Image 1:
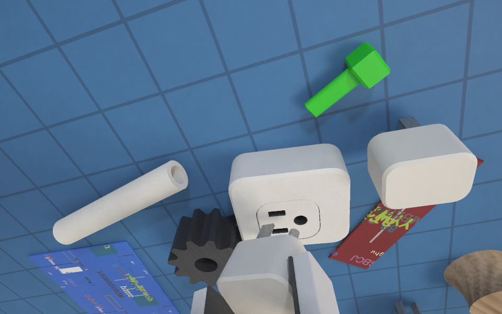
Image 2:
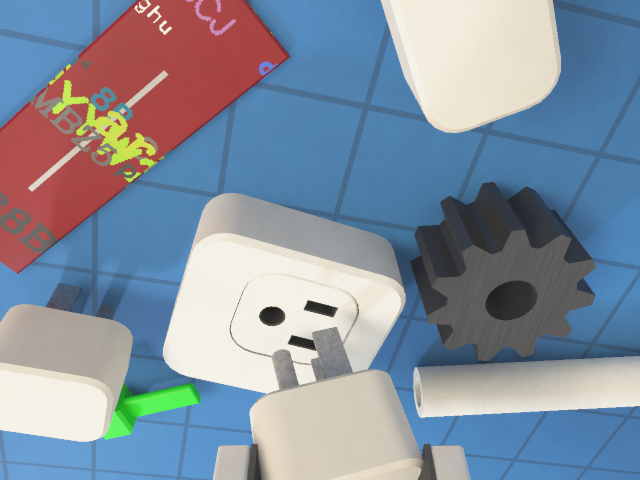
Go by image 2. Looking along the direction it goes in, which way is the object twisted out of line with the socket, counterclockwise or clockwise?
It's twisted 21° counterclockwise out of line.
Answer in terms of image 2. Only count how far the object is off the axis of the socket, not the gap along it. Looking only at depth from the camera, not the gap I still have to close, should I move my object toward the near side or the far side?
Toward the near side.
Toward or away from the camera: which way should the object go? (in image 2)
Toward the camera
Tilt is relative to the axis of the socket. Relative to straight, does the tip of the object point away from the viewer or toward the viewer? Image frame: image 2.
toward
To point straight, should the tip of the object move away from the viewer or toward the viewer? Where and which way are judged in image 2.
away
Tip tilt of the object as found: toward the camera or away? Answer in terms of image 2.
As found, the tip is tilted 14° toward the camera.
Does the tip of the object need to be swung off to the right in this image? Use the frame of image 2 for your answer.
Yes.
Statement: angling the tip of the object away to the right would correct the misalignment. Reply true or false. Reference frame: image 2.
true
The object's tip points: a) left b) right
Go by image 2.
a
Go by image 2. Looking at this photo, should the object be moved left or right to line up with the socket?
It should be moved left.
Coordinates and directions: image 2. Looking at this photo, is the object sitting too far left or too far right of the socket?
It's sitting too far right.
